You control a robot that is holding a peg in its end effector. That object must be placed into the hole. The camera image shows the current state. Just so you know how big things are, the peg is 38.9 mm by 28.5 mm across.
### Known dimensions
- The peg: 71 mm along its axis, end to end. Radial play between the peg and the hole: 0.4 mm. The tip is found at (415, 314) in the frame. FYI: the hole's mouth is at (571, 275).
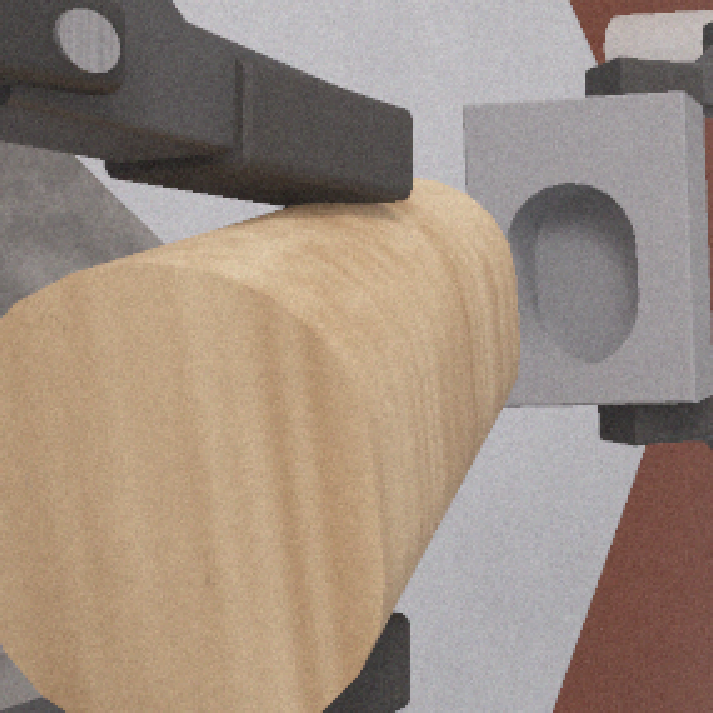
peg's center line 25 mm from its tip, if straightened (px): (310, 318)

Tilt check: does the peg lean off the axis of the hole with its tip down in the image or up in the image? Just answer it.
up
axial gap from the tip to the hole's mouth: 74.1 mm

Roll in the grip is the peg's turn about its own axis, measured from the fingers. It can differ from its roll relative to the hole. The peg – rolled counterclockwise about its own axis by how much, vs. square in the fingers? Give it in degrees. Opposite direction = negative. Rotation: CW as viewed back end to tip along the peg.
1.5
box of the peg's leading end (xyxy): [306, 178, 520, 442]

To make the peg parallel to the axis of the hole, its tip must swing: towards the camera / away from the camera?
towards

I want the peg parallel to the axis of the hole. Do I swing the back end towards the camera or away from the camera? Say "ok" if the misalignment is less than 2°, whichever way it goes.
away
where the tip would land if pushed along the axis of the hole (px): (586, 306)

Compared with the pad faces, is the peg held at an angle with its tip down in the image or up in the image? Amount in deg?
up, 14.5°

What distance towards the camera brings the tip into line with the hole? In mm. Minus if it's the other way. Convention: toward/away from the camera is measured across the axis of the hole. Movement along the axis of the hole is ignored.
-3.3

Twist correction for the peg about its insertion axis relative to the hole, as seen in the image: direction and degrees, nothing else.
counterclockwise 1.9°
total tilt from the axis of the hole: 17.7°
